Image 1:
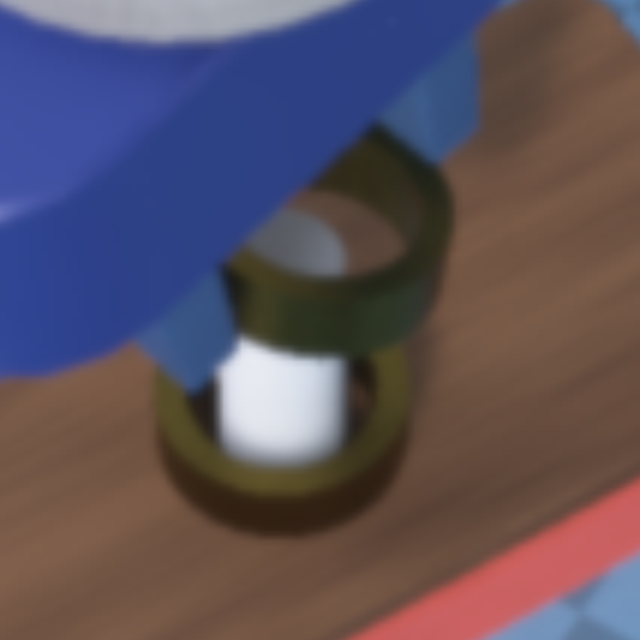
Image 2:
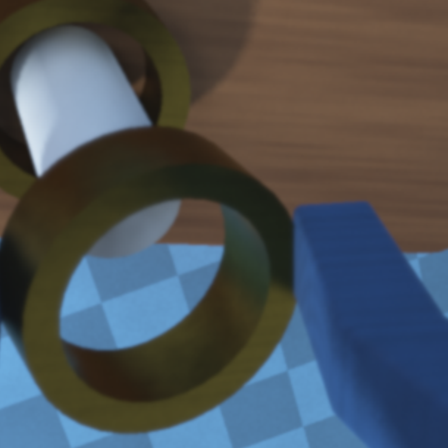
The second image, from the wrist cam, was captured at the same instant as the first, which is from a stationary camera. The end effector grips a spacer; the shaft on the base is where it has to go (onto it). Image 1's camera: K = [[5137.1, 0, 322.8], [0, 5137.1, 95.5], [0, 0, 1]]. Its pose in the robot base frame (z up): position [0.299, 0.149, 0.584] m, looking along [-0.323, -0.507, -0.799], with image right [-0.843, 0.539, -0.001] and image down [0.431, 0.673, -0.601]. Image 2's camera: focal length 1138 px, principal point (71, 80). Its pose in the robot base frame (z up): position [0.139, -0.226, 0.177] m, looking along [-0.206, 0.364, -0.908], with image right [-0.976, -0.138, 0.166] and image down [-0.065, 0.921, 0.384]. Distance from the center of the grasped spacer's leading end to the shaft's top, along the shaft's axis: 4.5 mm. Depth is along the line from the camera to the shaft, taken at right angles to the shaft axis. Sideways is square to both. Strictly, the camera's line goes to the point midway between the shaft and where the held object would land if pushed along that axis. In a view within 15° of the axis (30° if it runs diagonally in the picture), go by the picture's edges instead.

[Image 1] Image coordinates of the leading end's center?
(310, 262)
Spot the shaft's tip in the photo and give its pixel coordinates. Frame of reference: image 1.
(280, 260)
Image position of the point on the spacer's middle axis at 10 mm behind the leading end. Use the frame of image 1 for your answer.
(320, 206)
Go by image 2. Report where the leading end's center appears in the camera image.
(129, 256)
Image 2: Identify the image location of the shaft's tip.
(116, 200)
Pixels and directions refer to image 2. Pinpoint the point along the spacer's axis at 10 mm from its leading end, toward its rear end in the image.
(164, 299)
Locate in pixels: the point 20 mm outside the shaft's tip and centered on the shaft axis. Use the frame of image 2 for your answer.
(155, 293)
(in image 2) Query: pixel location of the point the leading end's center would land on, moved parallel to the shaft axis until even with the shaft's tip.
(121, 236)
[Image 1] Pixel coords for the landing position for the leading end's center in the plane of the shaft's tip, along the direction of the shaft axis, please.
(310, 283)
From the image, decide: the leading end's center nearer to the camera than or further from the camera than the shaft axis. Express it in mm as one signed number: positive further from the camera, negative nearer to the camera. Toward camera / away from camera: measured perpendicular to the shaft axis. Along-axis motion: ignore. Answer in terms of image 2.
5.0
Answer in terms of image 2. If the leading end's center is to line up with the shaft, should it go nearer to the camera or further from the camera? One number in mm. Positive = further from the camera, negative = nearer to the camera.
-5.0
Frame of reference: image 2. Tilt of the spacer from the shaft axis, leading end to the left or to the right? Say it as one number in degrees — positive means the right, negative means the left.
-11
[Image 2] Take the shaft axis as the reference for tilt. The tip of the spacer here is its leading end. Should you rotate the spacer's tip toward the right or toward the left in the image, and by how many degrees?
Toward the right, 11°
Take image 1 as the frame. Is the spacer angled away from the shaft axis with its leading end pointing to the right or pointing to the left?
left
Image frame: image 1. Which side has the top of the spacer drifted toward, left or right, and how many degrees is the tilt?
Right, 7°
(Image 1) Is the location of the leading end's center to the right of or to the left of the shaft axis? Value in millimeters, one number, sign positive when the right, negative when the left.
3.8
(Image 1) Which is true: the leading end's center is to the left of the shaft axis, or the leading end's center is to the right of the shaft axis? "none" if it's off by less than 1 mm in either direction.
right
